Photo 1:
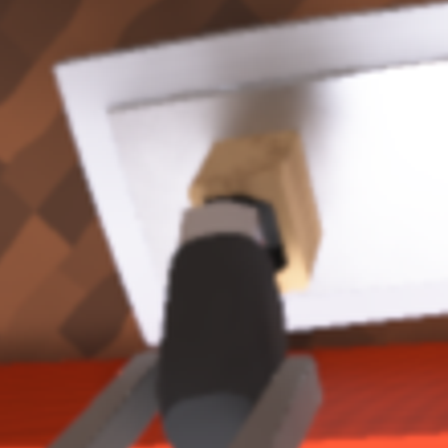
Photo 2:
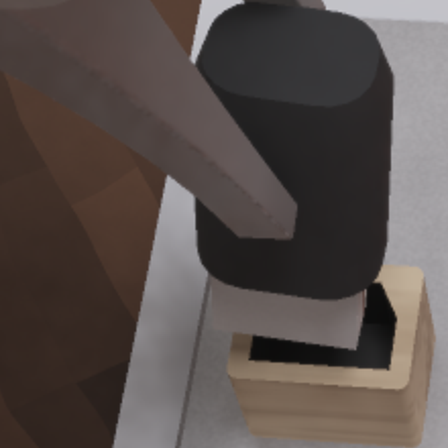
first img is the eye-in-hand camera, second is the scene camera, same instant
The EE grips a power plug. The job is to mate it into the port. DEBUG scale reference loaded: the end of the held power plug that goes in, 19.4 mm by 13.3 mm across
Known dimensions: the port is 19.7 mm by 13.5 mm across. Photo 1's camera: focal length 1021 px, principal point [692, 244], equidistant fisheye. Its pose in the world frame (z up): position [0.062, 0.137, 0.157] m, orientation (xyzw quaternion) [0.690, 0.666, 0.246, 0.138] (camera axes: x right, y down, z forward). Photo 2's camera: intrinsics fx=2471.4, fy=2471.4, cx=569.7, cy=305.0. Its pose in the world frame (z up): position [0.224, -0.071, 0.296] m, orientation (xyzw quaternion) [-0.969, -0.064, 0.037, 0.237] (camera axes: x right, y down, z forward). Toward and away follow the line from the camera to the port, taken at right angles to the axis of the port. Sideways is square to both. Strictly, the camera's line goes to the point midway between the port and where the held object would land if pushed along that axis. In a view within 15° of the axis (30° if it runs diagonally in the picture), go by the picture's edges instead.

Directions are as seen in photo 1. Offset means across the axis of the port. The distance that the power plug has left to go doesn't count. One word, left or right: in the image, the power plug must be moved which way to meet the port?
right
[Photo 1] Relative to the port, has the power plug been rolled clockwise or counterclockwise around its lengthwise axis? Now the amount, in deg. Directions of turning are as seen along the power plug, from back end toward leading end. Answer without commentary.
1 degree clockwise
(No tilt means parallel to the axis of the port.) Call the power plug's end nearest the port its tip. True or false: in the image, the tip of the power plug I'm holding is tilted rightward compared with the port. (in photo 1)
False
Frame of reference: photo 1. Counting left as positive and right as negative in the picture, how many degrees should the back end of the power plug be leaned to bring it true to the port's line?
12°
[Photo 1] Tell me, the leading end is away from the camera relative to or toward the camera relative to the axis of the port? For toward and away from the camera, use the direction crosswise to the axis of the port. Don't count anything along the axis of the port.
Toward
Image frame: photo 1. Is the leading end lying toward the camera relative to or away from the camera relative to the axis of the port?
Toward
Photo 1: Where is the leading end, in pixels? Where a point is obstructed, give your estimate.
[230, 245]
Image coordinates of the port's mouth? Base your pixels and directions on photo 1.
[248, 239]
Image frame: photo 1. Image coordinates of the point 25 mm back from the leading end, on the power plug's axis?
[226, 334]
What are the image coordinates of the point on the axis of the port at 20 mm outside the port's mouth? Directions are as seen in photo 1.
[224, 299]
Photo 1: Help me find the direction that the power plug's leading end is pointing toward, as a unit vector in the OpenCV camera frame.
[-0.32, -0.58, 0.75]
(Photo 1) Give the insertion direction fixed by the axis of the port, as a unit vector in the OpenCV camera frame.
[-0.16, -0.52, 0.84]
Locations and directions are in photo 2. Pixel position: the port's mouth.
[325, 321]
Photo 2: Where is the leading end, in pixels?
[293, 301]
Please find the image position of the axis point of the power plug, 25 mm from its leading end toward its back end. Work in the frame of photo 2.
[292, 185]
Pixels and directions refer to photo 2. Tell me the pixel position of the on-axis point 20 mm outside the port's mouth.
[306, 252]
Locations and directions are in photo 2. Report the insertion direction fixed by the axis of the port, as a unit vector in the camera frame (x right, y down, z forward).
[0.04, 0.46, 0.88]
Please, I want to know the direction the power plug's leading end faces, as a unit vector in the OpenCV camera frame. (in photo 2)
[-0.08, 0.60, 0.80]
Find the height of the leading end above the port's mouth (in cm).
0.74
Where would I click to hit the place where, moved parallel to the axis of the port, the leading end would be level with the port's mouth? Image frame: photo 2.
[301, 326]
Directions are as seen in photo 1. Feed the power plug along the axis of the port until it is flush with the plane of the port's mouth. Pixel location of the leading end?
[239, 224]
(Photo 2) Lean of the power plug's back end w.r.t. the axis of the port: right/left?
Right
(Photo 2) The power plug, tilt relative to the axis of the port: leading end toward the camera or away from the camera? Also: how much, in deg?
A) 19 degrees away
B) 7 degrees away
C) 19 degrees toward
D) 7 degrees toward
D
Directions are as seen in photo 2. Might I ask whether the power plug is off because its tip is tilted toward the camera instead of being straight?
Yes
